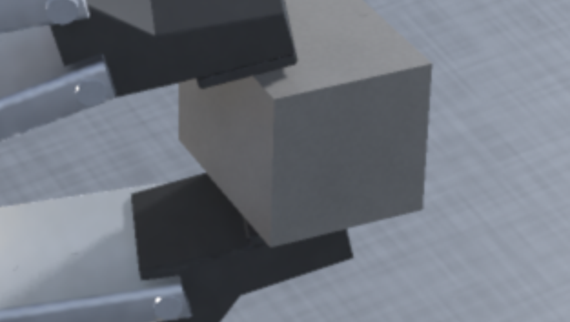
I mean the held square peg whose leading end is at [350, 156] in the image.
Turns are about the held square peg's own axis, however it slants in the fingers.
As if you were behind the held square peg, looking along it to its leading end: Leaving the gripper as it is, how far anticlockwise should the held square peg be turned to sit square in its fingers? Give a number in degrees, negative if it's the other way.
-16.0
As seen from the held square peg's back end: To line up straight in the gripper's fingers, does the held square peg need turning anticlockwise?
no
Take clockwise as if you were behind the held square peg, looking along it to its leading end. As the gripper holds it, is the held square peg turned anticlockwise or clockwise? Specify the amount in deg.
anticlockwise, 16.0 degrees
